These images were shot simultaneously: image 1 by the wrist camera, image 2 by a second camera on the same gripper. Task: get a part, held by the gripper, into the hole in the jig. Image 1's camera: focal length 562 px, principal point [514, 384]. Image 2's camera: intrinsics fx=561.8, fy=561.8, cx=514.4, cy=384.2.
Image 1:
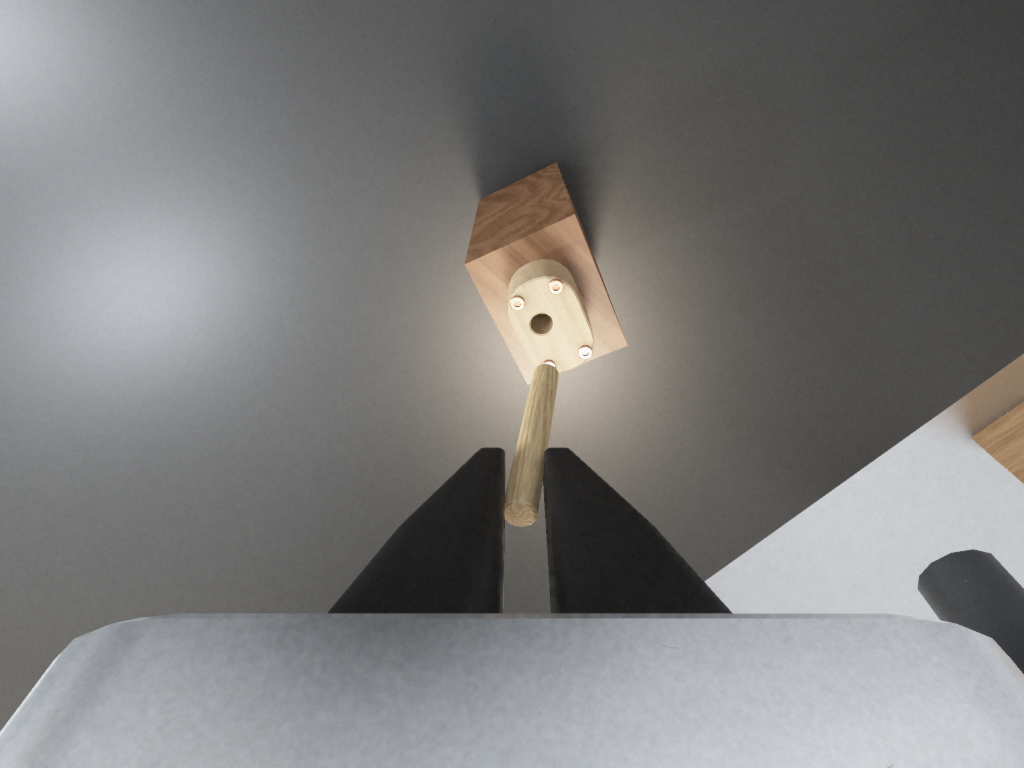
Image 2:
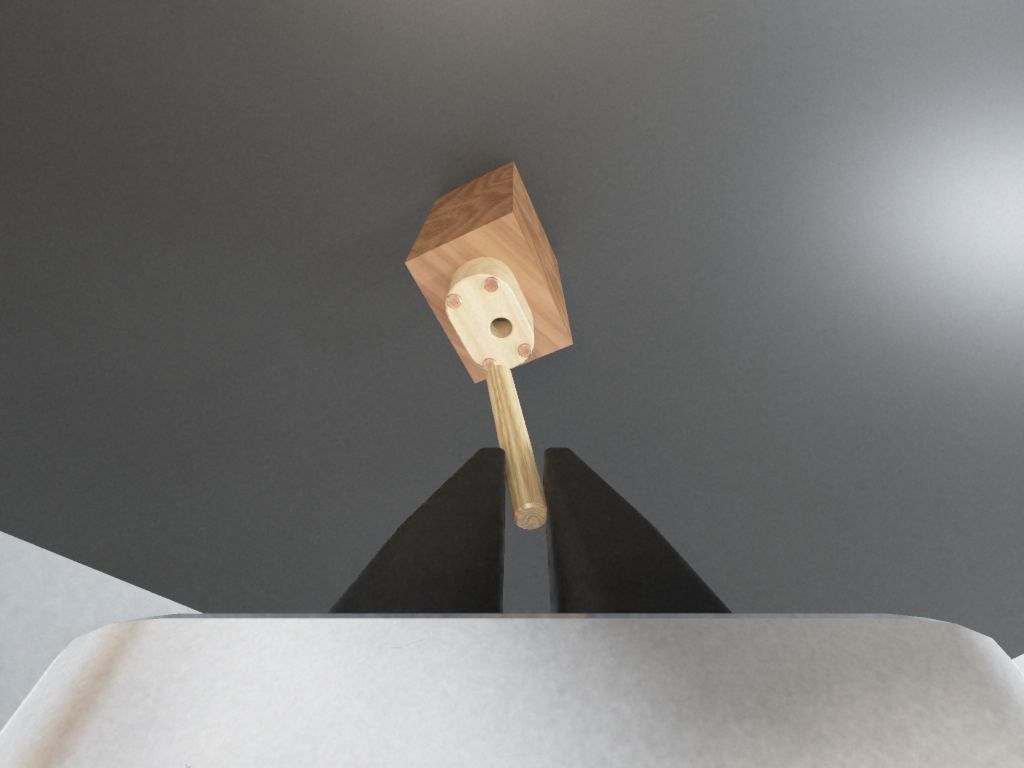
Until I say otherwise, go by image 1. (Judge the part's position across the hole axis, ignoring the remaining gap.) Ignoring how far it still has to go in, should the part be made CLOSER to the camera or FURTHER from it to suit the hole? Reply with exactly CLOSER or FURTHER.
CLOSER
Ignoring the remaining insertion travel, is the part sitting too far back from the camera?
Yes.
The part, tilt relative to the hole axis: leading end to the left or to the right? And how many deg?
8° right
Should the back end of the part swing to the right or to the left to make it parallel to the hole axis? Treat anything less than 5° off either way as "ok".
right
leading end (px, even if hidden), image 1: [546, 373]
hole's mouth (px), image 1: [541, 324]
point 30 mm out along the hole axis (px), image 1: [545, 364]
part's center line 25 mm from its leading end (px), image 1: [537, 418]
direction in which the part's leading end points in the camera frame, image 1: [0.14, -0.51, 0.85]
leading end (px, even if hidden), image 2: [498, 374]
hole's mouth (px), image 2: [500, 328]
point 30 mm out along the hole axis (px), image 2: [498, 369]
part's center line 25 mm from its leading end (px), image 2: [509, 420]
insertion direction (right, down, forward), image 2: [0.00, -0.52, 0.85]
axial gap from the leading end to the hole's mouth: 35 mm
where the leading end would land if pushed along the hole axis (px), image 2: [500, 326]
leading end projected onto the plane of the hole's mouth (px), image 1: [541, 326]
